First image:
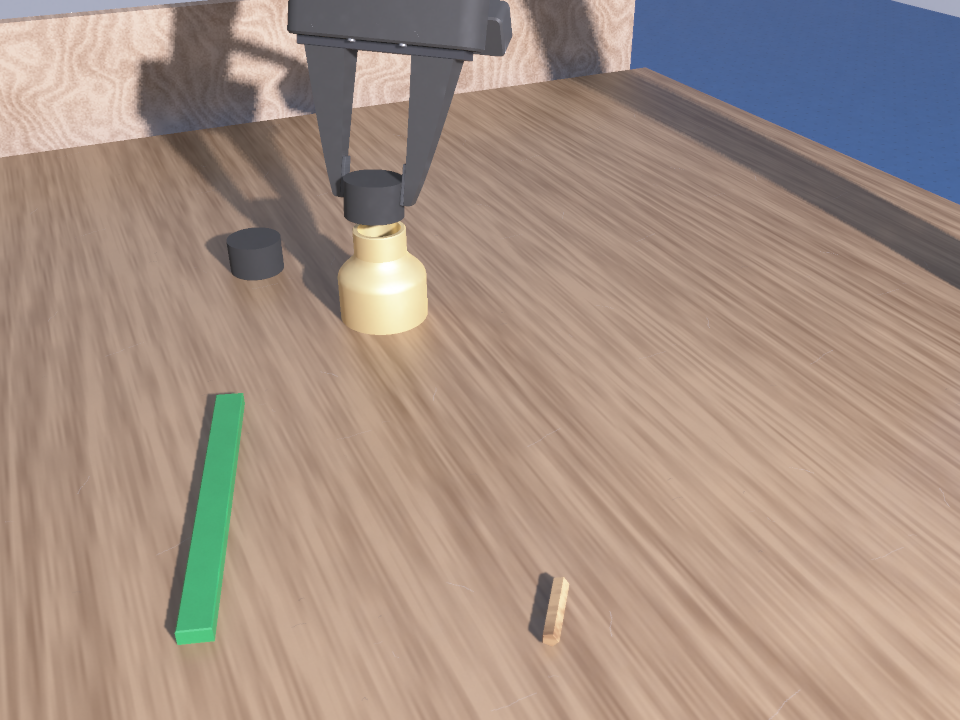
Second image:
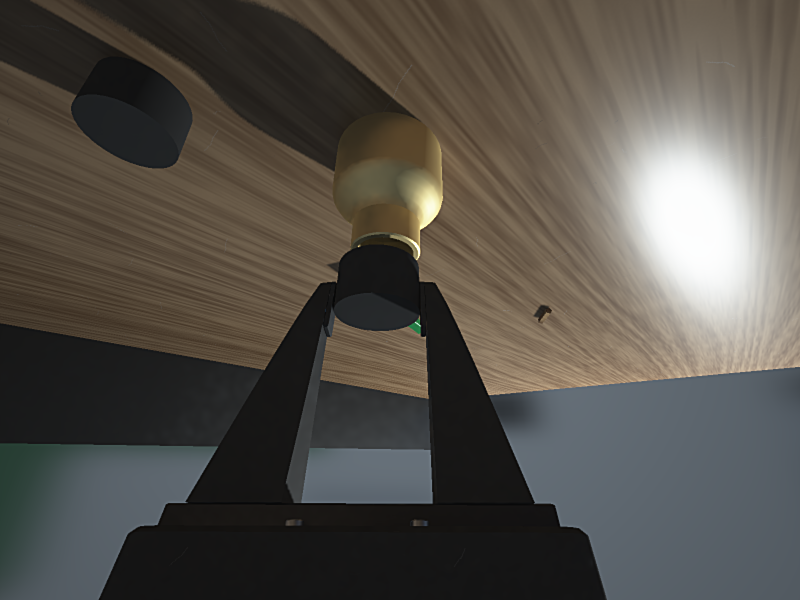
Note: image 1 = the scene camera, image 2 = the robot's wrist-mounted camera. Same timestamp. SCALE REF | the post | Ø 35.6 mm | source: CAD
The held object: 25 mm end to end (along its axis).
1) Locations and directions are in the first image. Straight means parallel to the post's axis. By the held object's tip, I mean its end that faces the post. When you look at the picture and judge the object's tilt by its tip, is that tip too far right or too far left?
The tip is too far left.
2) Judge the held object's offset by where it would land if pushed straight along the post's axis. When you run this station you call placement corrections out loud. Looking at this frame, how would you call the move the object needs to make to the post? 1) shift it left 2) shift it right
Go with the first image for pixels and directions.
2
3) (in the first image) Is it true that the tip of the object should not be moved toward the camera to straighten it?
Yes
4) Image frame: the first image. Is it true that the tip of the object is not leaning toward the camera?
No
